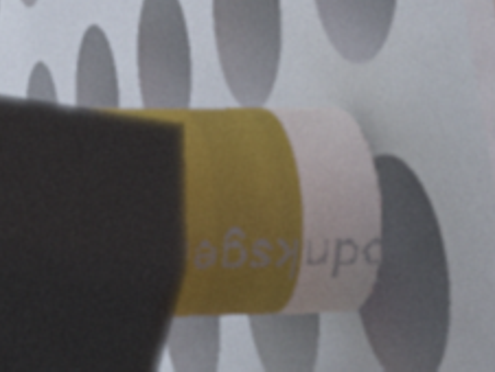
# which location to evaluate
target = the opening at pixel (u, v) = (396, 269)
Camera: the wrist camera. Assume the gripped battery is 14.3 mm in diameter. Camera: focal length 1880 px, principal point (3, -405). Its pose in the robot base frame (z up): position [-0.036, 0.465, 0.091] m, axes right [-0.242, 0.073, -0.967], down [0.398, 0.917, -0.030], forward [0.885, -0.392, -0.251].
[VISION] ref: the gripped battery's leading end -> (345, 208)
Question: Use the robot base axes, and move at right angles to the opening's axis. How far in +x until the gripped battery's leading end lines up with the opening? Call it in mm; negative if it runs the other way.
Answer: -6.3
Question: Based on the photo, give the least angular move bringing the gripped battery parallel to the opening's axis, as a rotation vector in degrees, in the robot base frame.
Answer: [-2, -1, 0]
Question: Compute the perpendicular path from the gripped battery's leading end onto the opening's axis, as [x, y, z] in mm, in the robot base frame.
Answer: [-6.3, 4.8, 0.0]
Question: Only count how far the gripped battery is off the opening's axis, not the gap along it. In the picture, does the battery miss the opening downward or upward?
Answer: It misses upward in the picture.
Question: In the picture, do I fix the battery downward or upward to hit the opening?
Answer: Fix it downward in the picture.
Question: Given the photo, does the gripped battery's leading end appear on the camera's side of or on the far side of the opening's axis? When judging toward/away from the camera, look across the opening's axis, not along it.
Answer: Far side
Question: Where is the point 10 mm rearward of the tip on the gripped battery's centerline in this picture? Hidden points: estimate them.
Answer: (216, 210)
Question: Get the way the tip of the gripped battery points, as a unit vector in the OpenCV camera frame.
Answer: [0.97, 0.06, 0.23]
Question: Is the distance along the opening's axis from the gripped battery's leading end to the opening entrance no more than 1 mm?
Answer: Yes
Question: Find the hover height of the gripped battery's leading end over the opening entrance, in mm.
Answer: 0.4
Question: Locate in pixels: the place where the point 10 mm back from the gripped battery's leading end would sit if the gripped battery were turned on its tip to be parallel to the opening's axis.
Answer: (217, 215)
